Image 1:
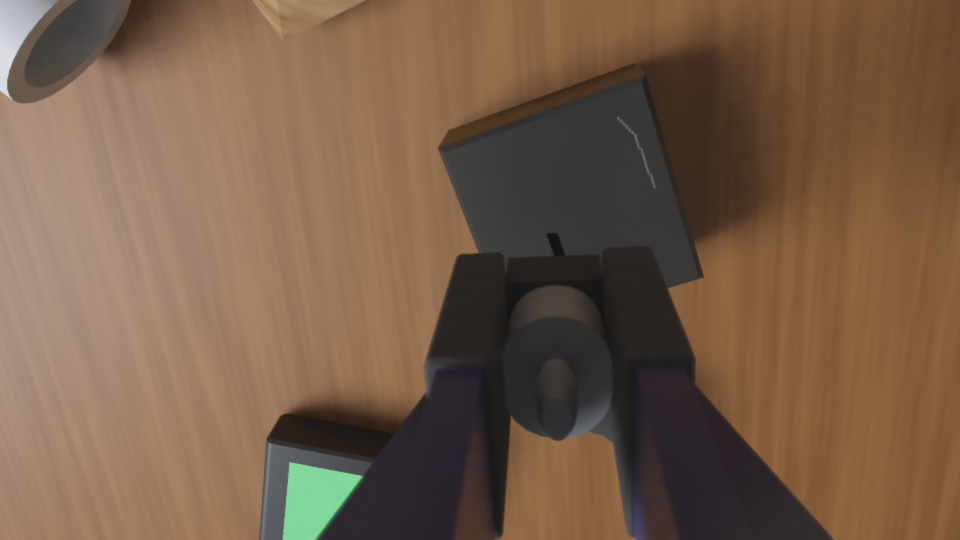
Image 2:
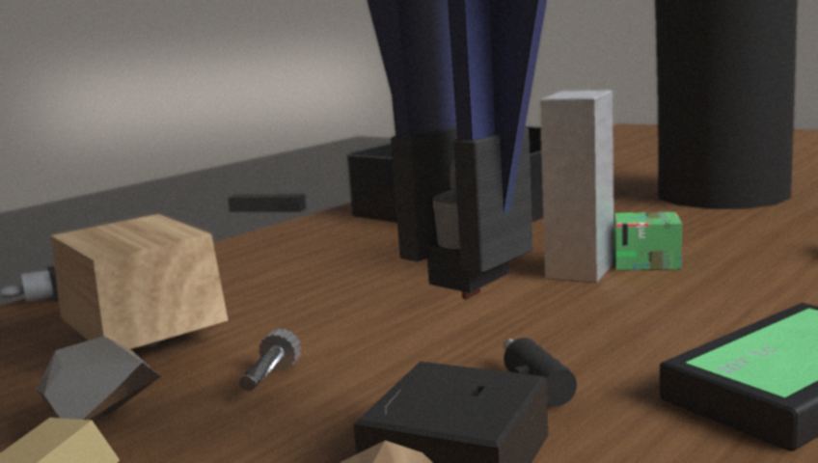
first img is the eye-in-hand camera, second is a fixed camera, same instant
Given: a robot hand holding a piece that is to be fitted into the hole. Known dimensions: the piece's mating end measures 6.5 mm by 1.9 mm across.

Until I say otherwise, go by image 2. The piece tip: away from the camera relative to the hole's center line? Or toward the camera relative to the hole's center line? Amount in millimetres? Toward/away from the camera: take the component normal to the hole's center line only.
1.7 mm toward
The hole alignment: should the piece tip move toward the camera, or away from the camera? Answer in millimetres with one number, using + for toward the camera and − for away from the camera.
-1.7
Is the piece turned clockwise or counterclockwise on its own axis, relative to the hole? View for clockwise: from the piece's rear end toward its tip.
Clockwise
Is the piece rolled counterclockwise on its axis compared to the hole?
No
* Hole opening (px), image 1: [556, 247]
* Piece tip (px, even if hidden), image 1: [555, 297]
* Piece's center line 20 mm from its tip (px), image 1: [556, 352]
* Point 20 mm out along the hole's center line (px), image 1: [558, 286]
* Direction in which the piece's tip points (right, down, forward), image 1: [0.09, -0.34, 0.94]
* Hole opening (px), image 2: [477, 391]
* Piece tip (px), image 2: [470, 295]
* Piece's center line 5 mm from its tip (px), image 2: [469, 278]
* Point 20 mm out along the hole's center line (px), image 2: [474, 323]
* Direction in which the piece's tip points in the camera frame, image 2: [0.08, 0.96, 0.27]
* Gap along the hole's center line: 28.5 mm
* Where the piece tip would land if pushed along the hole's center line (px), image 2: [475, 393]
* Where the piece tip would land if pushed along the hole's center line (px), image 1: [553, 239]
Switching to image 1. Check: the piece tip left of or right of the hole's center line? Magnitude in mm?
0.6 mm left
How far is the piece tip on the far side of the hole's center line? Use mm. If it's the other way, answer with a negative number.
-1.7
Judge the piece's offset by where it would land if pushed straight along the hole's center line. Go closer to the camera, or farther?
Farther.
